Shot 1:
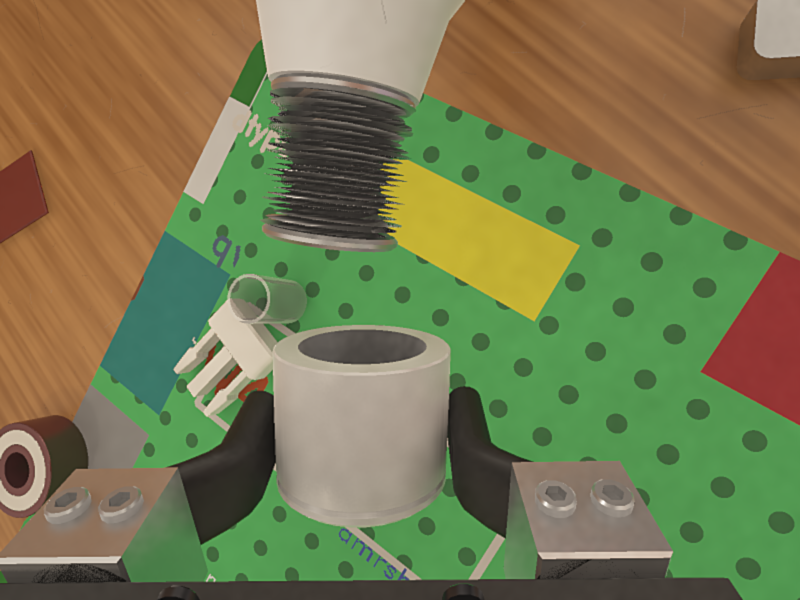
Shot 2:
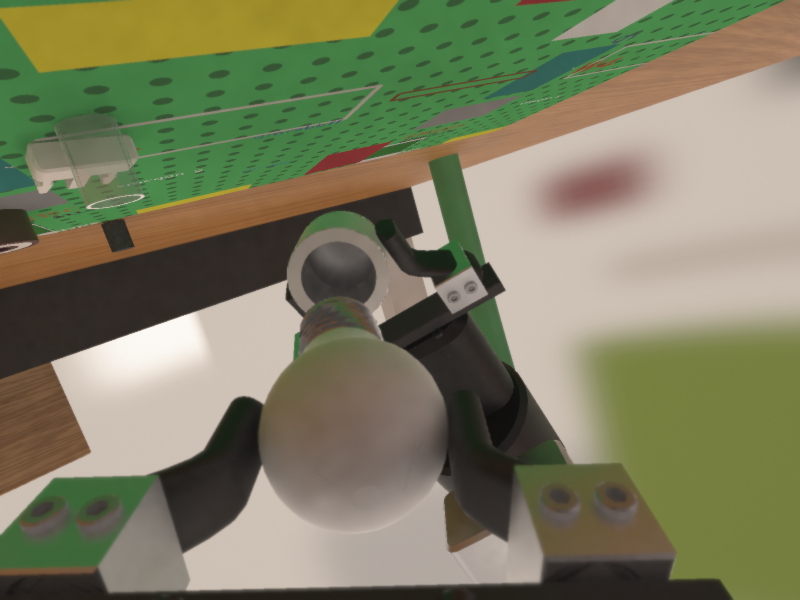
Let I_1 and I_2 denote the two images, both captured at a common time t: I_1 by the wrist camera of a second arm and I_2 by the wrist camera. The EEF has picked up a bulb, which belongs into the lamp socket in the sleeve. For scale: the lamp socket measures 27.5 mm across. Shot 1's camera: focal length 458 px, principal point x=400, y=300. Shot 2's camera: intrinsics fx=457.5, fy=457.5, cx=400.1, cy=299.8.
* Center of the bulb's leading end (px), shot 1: x=331, y=240
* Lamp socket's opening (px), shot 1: x=363, y=344
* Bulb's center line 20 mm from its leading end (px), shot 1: x=342, y=128
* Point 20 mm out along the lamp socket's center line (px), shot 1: x=363, y=251
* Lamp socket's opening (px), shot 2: x=338, y=278
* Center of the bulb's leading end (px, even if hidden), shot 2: x=338, y=331
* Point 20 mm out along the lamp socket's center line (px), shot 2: x=335, y=298
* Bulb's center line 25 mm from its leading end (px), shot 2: x=345, y=368
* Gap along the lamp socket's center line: 22.6 mm
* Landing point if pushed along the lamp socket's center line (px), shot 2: x=342, y=304
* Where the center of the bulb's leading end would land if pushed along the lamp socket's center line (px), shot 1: x=331, y=356
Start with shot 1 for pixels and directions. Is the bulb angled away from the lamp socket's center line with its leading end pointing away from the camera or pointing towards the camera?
Away
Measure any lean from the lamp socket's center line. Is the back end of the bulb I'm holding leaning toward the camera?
Yes.
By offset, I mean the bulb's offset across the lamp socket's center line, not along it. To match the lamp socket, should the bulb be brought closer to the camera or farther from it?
Farther
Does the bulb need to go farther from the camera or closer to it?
Farther from the camera, by 8.7 mm.
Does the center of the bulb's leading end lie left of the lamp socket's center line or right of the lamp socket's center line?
Left
